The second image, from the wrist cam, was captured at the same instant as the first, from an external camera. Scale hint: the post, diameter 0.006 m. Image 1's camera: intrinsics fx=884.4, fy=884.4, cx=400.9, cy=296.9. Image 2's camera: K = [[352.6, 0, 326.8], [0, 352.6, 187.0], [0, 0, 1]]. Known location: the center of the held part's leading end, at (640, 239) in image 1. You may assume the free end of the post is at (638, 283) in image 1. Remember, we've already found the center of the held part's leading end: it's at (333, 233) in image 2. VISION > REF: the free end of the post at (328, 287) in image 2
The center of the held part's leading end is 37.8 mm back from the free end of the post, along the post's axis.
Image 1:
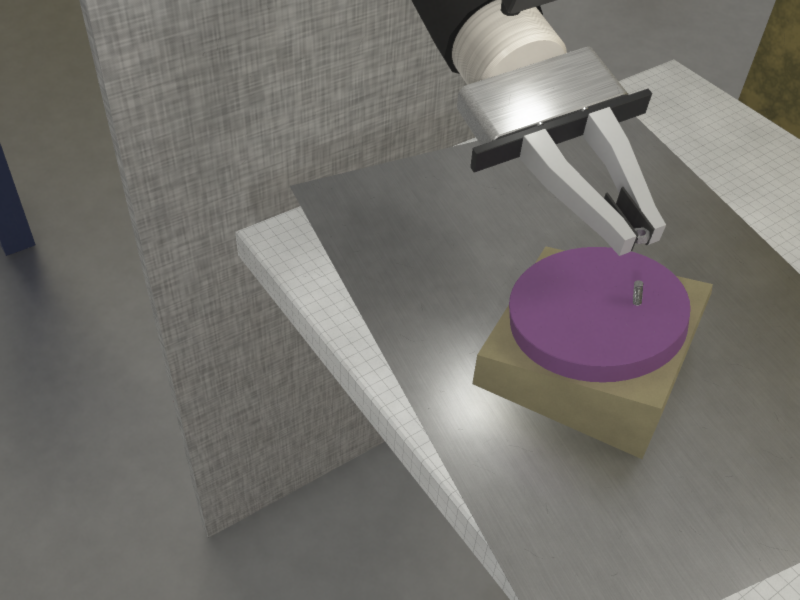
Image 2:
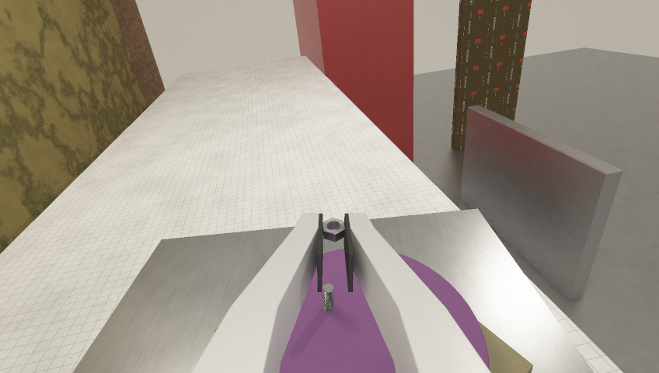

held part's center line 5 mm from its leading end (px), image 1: (640, 232)
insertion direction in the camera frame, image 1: [0.12, 0.74, 0.66]
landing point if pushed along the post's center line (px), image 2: (332, 285)
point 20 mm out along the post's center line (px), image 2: (328, 261)
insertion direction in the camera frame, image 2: [0.00, 0.80, 0.60]
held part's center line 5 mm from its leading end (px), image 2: (333, 225)

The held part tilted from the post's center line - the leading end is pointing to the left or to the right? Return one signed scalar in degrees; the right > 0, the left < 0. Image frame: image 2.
0

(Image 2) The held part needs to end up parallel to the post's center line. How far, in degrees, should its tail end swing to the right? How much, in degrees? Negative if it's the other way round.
0
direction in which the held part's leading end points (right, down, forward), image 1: [0.12, 0.74, 0.66]
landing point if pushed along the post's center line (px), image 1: (636, 285)

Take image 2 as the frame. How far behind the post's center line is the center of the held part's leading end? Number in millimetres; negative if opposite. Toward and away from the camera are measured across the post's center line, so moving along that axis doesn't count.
1.2

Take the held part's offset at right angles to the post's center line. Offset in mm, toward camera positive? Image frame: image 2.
-1.2 mm
